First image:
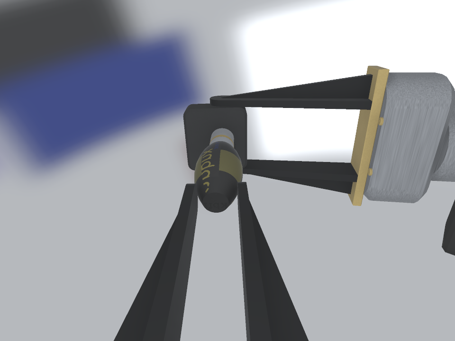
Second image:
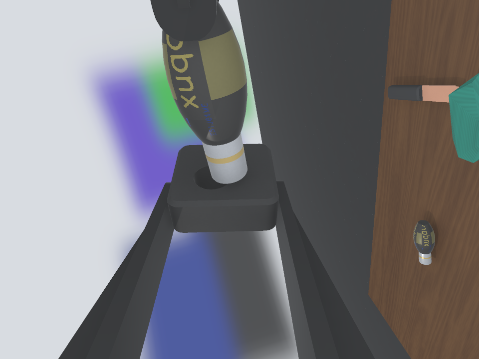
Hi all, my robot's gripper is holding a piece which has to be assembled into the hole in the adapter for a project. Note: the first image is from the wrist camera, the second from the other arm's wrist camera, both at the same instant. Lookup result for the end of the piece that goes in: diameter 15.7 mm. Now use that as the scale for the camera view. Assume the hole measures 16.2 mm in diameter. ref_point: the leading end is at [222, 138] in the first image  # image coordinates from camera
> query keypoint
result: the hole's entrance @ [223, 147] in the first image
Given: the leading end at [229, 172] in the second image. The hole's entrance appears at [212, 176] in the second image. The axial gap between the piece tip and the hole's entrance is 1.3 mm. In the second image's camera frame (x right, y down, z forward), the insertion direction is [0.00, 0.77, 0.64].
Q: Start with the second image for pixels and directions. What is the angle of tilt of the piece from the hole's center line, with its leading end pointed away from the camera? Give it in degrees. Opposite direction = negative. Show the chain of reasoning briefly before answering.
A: If it were straight, the piece would be seen about 51° from end-on
It's seen about 54° from end-on
Its tail end leans 54 - 51 = 3° away from the camera, so its leading end points toward the camera
=> -3
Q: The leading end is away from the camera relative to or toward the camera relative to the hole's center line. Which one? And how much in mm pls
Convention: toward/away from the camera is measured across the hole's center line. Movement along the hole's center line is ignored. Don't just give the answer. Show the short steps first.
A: The second image: leading end at [229, 172], hole at [212, 176]
The first image: leading end at [222, 138], hole at [223, 147]
Let g be the gap along the axis, d the offset away from the second image's camera, and s the offset to the right in the second image
s ≈ 7.4 mm
In the second image it looks 0.9 mm out along the axis: 0.77 g + 0.63 d - 0.02 s = 0.9
In the first image it looks -1.0 mm across the axis (right is positive): -0.99 d - 0.12 s = -1.0
Solving: g = 1.3 mm, d = 0.1 mm
=> Away, 0.1 mm
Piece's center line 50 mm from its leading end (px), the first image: [217, 182]
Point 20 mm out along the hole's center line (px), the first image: [223, 158]
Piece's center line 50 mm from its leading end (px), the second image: [201, 51]
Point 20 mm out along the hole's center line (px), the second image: [208, 136]
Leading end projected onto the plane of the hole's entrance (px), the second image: [229, 175]
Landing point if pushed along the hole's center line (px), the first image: [222, 137]
